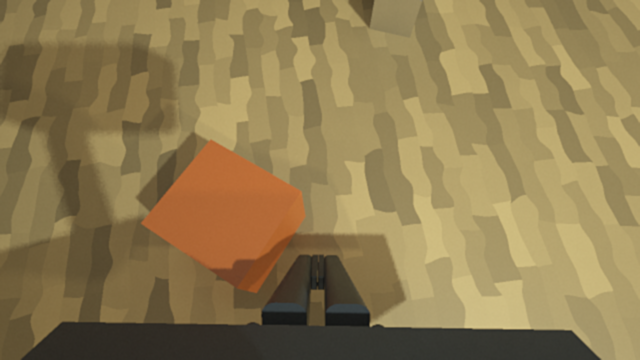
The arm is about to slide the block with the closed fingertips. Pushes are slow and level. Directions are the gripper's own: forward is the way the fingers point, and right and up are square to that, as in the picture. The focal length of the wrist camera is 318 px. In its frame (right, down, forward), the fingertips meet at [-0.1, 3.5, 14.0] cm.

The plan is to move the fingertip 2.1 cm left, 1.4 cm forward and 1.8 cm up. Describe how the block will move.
It slides, and turns counterclockwise by about 15° (seen from above).

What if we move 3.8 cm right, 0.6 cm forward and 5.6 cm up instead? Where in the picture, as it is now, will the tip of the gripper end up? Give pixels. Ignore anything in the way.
[412, 131]

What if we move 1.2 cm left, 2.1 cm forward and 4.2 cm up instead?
[294, 155]

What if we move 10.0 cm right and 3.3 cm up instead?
[564, 192]

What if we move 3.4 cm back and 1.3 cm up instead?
[316, 280]
